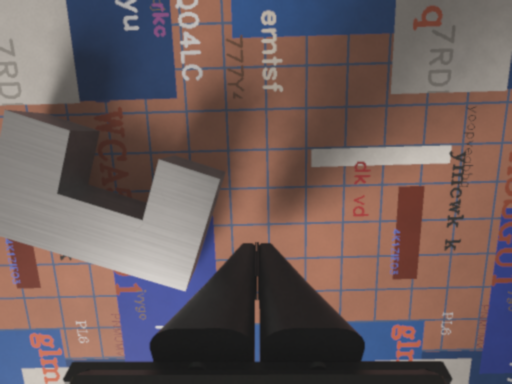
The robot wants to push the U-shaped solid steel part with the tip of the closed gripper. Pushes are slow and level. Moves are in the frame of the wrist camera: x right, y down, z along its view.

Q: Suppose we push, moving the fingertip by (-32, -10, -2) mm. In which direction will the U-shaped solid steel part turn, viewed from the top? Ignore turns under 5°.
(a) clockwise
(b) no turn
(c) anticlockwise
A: b

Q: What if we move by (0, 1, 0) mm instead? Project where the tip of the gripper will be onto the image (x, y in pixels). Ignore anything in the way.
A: (256, 256)

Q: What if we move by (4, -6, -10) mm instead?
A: (267, 245)

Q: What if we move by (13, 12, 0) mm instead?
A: (284, 279)
